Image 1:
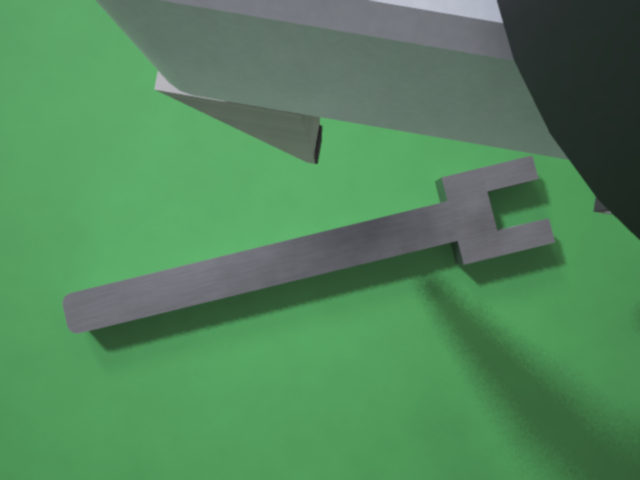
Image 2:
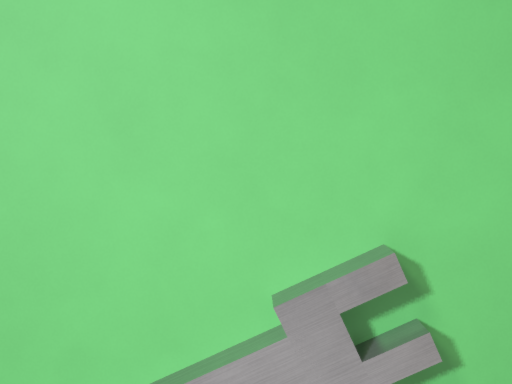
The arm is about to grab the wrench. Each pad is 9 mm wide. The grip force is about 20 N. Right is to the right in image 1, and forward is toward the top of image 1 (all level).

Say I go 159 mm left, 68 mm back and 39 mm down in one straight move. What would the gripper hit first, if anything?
Nothing
